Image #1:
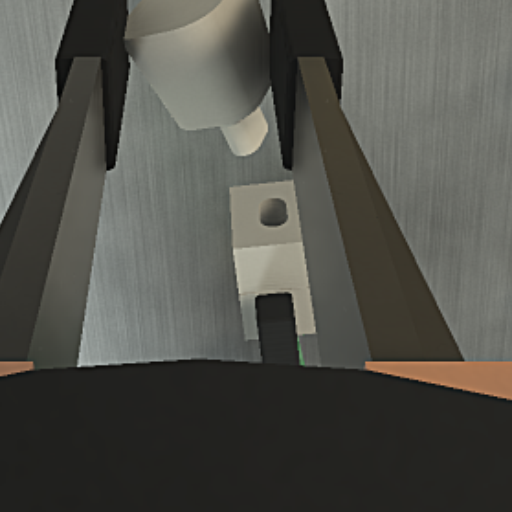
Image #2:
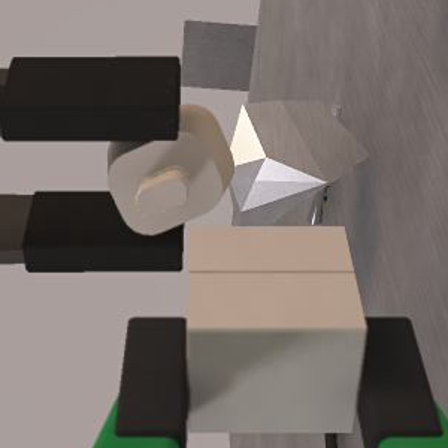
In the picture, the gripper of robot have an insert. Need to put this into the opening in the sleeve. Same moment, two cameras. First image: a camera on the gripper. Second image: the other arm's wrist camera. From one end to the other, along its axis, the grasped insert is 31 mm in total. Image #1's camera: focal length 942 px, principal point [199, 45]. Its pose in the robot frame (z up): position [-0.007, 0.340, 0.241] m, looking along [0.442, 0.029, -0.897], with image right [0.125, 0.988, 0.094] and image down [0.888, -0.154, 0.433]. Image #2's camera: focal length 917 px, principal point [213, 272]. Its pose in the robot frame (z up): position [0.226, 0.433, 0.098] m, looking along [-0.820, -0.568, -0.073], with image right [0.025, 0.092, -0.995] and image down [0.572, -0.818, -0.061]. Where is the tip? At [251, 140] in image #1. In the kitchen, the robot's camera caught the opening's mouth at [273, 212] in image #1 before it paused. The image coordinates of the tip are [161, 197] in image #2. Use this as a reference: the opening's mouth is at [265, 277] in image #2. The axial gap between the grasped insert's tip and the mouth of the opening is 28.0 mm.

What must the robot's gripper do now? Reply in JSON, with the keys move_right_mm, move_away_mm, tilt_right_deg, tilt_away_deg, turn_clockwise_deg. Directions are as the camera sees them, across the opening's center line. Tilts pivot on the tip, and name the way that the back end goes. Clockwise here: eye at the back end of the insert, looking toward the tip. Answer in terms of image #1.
{"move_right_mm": 2.6, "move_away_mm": 16.9, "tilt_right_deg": 16, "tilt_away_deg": -1, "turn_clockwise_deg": -24}
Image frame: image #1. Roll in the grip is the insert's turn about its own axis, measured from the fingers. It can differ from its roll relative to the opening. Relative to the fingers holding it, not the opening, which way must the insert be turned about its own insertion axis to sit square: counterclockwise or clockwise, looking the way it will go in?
Counterclockwise
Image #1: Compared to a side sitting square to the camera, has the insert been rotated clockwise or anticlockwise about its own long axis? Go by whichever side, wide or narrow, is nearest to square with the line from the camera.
Clockwise
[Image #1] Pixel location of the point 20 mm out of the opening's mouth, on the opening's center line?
[263, 130]
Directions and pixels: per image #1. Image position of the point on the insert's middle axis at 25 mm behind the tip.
[195, 24]
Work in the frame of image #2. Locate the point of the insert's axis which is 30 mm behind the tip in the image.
[170, 163]
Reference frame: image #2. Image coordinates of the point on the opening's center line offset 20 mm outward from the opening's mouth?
[259, 208]
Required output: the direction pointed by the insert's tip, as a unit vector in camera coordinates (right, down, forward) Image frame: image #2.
[-0.01, 0.31, -0.95]
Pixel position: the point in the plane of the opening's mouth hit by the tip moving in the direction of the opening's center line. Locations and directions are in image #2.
[153, 290]
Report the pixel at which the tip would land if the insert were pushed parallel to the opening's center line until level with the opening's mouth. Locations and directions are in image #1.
[266, 264]
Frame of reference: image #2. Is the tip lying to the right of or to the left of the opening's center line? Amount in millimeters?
Left, 16.9 mm
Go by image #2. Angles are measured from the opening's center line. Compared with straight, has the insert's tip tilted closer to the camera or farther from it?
Closer to the camera.
